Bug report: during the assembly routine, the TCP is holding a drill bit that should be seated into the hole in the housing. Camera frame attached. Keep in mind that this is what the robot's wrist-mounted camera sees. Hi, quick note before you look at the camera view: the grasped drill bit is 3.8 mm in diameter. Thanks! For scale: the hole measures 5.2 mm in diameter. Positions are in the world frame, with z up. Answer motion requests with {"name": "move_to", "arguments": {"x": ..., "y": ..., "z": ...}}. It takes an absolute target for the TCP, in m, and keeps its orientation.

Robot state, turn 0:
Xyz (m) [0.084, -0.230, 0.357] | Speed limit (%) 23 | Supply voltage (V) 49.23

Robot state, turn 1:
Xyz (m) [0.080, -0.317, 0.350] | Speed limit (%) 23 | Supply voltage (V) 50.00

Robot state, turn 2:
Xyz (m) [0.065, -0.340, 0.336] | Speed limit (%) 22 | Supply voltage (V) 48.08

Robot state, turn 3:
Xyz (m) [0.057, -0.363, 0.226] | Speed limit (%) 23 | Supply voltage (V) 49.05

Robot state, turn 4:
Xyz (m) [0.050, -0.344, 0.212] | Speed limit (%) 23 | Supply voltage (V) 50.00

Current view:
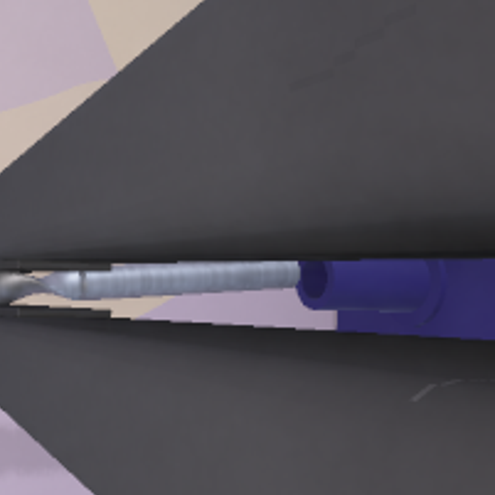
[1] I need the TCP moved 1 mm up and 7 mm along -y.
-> {"name": "move_to", "arguments": {"x": 0.050, "y": -0.351, "z": 0.213}}
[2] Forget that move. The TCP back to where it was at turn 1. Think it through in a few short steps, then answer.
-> Now at [0.050, -0.344, 0.212]
Move by [0.030, 0.027, 0.138]
x: 0.050 + 0.030 = 0.080
y: -0.344 + 0.027 = -0.317
z: 0.212 + 0.138 = 0.350
Answer: {"name": "move_to", "arguments": {"x": 0.080, "y": -0.317, "z": 0.350}}
